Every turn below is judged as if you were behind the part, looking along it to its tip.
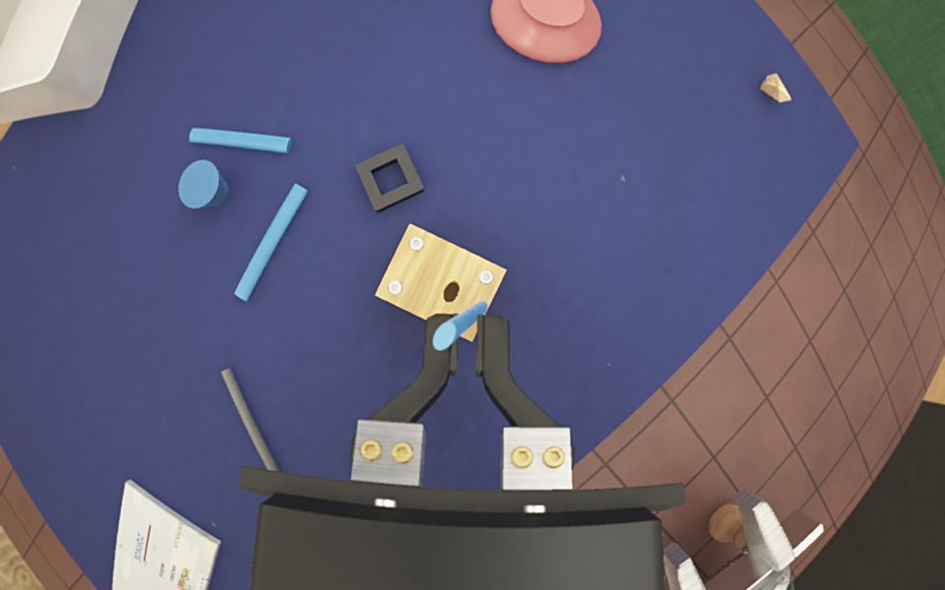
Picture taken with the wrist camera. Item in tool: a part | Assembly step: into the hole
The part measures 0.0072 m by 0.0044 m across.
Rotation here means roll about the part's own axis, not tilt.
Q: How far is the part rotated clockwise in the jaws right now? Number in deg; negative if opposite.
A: 29
